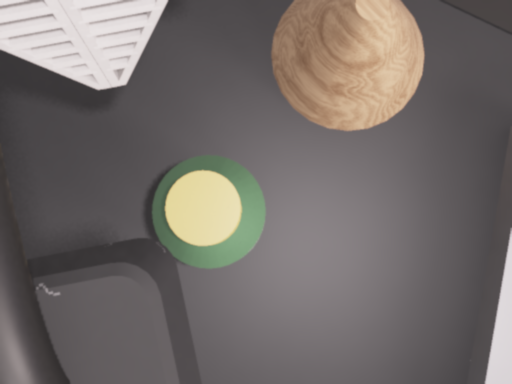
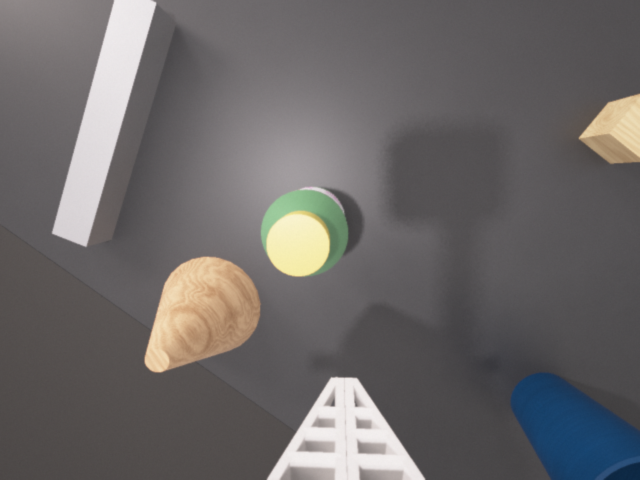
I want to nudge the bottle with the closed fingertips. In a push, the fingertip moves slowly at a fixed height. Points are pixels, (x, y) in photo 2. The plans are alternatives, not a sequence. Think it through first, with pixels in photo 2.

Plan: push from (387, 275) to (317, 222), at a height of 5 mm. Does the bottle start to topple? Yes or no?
Center of mass: (308, 226)
The push is 5 mm up, and the edge of the base is 24 mm past the center of mass.
Tipping takes table friction over about 4.8, and most tables have less.
Answer: No

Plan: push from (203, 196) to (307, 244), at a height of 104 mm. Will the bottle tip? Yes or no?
Center of mass: (308, 226)
The push is 104 mm up, and the edge of the base is 24 mm past the center of mass.
Tipping takes table friction over about 0.2, and most tables have more.
Answer: Yes

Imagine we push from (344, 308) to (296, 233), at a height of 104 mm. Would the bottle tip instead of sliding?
Center of mass: (308, 226)
The push is 104 mm up, and the edge of the base is 24 mm past the center of mass.
Tipping takes table friction over about 0.2, and most tables have more.
Answer: Yes.

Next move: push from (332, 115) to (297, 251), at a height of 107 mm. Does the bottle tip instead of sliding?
Center of mass: (308, 226)
The push is 107 mm up, and the edge of the base is 24 mm past the center of mass.
Tipping takes table friction over about 0.2, and most tables have more.
Answer: Yes
